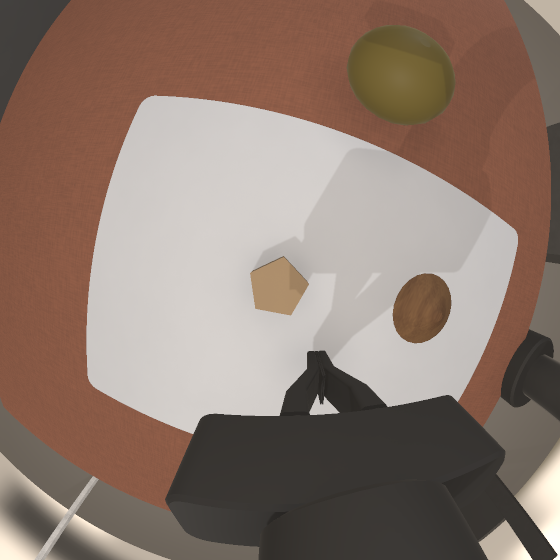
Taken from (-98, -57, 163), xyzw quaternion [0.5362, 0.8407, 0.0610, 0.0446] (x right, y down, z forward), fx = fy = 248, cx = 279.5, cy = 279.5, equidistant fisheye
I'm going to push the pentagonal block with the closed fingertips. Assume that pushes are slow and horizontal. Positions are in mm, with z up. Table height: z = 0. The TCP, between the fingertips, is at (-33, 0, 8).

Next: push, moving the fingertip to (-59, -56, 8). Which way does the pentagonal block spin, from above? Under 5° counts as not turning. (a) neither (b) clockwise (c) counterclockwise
b

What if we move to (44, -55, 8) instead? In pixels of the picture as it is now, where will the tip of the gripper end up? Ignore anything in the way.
(209, 411)

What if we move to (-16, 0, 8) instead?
(305, 382)

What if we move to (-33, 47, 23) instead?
(376, 394)

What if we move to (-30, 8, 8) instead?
(325, 371)
